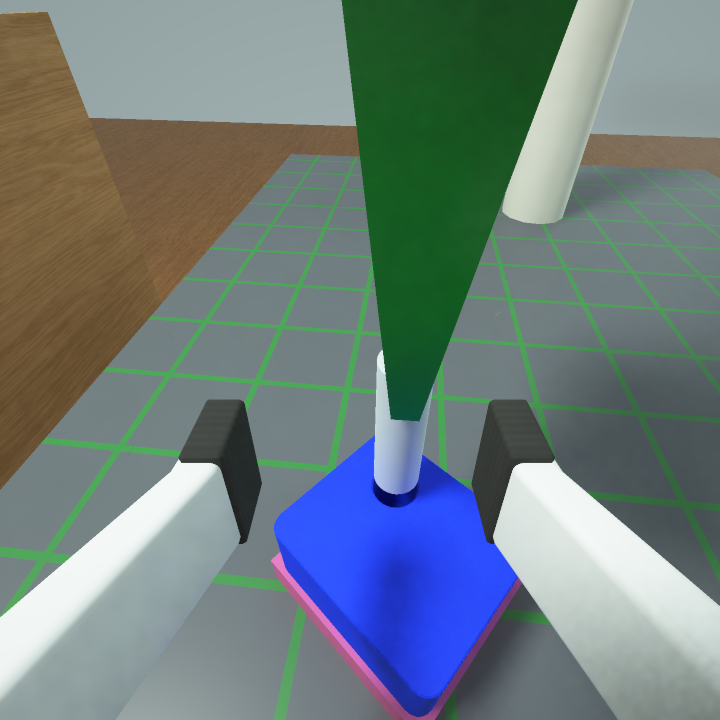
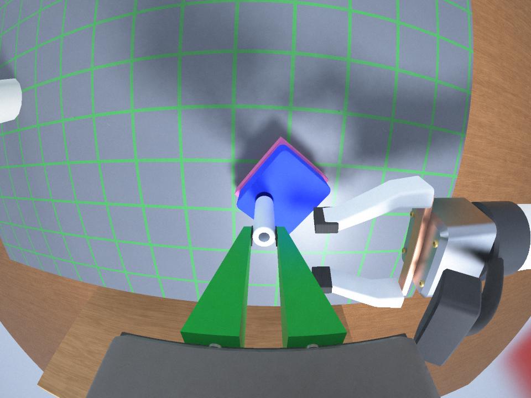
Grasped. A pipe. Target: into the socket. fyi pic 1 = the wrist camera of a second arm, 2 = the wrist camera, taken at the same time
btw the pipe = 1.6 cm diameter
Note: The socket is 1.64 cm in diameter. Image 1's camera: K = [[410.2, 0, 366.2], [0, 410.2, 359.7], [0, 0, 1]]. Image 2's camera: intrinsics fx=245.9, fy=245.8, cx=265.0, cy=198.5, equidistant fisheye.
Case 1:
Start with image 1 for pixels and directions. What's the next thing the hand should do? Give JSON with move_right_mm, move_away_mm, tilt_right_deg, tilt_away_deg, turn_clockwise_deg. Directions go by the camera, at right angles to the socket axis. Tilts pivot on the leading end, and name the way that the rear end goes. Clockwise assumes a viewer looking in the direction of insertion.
{"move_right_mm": 0.0, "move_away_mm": 0.0, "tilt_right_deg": 0, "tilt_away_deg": 0, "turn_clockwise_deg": 0}
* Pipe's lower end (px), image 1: [396, 473]
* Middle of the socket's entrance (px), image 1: [395, 485]
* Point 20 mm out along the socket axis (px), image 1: [398, 453]
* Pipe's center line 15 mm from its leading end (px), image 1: [398, 448]
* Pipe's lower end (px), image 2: [264, 204]
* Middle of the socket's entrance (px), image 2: [264, 200]
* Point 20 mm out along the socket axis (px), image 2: [264, 210]
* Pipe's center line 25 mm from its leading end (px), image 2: [264, 217]
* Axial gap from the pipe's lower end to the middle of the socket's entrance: 8 mm
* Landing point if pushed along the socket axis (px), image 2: [264, 200]
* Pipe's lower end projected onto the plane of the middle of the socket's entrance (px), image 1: [395, 486]
